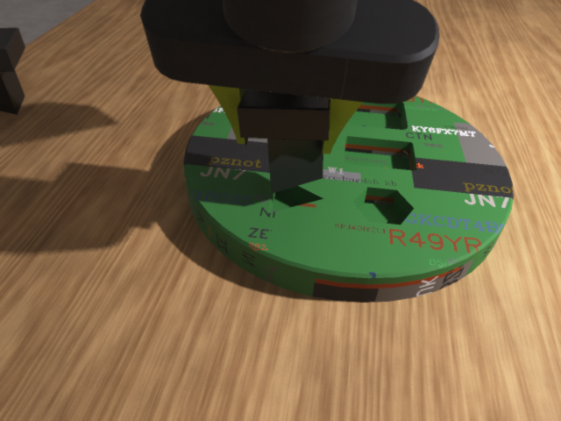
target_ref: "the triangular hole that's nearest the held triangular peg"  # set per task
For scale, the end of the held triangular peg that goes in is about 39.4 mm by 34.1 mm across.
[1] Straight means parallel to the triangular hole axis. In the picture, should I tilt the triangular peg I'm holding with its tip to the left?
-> Yes
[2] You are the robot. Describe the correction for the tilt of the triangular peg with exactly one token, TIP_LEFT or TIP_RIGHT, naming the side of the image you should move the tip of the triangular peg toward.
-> TIP_LEFT
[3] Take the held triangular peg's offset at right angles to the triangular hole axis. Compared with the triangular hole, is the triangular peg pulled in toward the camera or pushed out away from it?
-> Pushed out
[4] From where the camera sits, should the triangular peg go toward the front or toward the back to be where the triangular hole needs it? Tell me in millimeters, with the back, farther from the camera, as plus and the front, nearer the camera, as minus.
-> -1.8 mm
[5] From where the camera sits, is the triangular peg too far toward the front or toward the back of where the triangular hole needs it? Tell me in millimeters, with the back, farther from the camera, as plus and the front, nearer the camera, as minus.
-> +1.8 mm
